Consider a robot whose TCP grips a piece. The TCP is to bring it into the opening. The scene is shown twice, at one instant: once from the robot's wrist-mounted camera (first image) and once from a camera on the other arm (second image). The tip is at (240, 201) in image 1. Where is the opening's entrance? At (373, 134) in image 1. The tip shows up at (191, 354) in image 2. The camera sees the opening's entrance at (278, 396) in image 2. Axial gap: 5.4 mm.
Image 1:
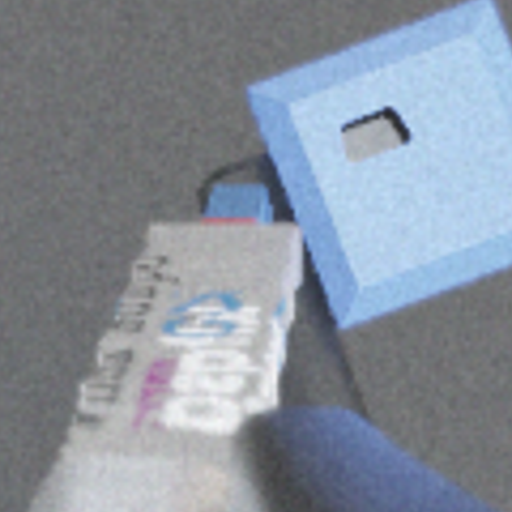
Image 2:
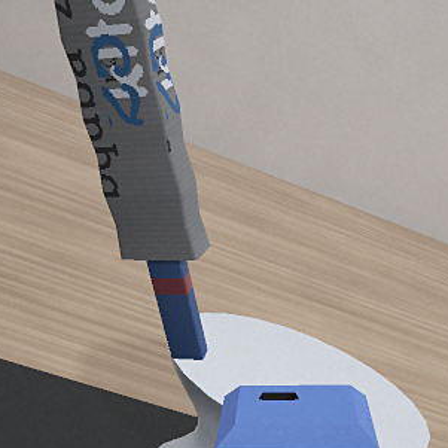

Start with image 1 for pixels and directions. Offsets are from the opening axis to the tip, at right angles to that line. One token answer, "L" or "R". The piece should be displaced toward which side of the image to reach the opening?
R
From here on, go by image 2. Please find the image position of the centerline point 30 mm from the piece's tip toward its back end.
(126, 92)
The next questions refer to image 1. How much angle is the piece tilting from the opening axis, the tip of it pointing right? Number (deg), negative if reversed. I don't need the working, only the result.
4
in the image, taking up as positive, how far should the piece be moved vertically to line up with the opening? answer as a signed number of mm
+4.6 mm
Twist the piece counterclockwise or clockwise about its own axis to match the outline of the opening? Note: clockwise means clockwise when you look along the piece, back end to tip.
counterclockwise
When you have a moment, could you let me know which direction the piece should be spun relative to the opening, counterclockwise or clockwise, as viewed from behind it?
Counterclockwise
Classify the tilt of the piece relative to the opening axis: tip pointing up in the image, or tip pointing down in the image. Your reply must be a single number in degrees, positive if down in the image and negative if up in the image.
-16
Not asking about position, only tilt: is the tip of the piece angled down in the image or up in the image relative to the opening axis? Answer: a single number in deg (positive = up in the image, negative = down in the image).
16
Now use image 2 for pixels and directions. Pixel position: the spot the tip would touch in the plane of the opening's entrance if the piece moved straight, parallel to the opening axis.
(192, 399)
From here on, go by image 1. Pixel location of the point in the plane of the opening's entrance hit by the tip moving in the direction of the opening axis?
(241, 203)
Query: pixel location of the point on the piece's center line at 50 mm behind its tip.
(160, 468)
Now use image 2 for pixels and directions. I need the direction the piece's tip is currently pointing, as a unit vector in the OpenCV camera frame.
[0.15, 0.85, 0.50]
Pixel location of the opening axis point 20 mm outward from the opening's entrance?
(277, 225)
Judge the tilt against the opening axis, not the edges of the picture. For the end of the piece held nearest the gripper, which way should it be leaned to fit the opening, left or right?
right
